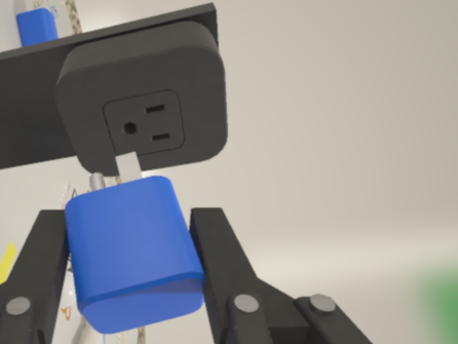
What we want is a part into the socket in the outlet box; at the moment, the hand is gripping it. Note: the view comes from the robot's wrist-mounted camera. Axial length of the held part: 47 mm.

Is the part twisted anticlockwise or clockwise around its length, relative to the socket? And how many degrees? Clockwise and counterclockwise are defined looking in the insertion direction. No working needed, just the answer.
3° clockwise
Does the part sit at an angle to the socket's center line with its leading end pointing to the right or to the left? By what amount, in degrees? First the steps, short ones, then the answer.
Leading end at [113, 172]
30 mm back along its center line: [132, 251]
If it were straight, that would be at [108, 242]
The difference has a component of 23.9 px to the right
At about 3.65 px/mm, that's 23.9 / 3.65 = 6.5 mm
Its rear end leans asin(6.5 / 30) = 13° that way, so its leading end points to the left
=> 13° left
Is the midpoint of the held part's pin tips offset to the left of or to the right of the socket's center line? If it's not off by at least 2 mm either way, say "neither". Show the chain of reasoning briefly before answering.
Leading end at [113, 172], socket at [144, 126]
Gap along the axis ≈ 31.4 mm
Pushed straight in, it lands at [117, 121]
Its miss has a component of 27.8 px to the left
Scale that way ≈ 2.57 px/mm
Offset = 27.8 / 2.57 = 10.8 mm
=> left
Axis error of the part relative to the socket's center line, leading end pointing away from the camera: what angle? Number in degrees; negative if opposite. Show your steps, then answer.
If it were straight, the part would be seen about 39° from end-on
It's seen about 49° from end-on
Its rear end leans 49 - 39 = 10° further from the camera, so its leading end points nearer to the camera
=> -10
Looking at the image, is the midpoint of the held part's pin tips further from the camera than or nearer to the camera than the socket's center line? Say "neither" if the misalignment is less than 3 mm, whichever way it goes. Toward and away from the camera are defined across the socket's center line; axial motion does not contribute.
neither
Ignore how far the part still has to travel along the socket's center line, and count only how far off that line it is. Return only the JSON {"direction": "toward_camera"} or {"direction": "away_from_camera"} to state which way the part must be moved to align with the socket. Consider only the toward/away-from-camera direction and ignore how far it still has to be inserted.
{"direction": "away_from_camera"}
